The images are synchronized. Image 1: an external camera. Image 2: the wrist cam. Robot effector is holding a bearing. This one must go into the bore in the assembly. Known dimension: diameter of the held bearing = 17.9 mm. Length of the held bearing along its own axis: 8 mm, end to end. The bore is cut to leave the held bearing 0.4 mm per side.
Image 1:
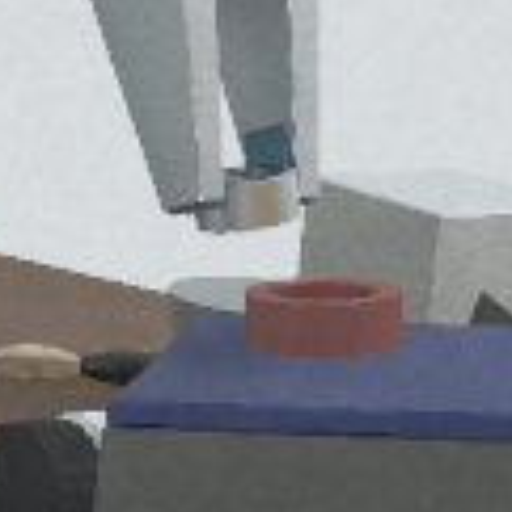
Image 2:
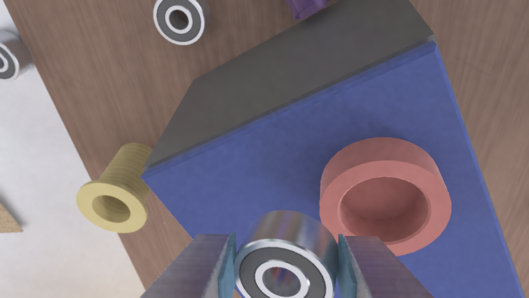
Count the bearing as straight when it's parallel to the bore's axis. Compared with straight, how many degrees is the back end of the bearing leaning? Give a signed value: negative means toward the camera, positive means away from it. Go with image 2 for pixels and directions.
-6°

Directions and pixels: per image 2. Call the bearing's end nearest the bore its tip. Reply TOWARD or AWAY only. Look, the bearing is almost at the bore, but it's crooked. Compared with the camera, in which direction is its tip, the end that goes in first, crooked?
AWAY

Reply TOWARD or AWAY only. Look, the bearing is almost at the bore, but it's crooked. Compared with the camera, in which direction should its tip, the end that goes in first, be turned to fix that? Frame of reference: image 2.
TOWARD

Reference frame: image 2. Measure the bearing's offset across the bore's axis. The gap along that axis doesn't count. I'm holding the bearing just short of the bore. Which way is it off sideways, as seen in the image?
Left.

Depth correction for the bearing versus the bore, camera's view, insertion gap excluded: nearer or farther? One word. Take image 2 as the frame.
farther

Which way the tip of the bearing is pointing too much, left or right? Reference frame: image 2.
It points too much to the right.

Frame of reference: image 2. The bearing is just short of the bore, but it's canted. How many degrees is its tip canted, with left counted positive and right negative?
-6°
